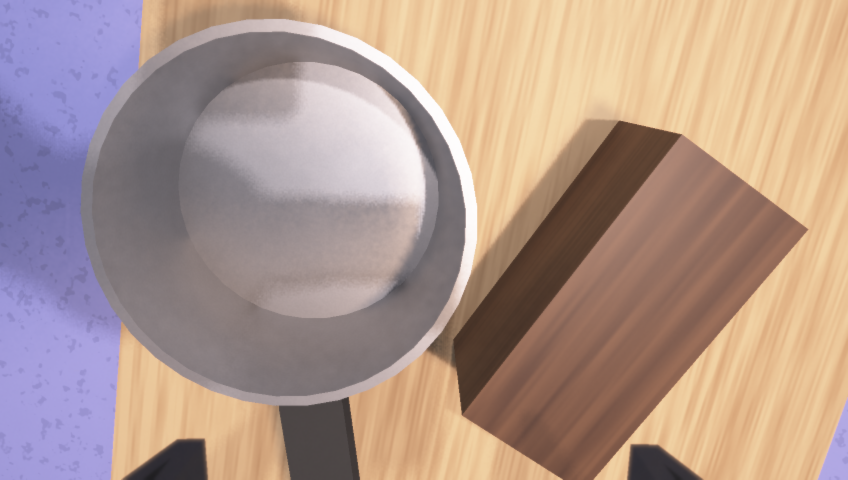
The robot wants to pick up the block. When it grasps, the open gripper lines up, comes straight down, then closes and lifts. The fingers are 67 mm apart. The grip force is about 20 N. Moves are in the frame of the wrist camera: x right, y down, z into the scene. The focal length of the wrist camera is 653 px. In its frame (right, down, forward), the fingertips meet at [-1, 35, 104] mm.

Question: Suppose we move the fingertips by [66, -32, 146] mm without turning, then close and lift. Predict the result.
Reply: A finger hits the block on the way in.
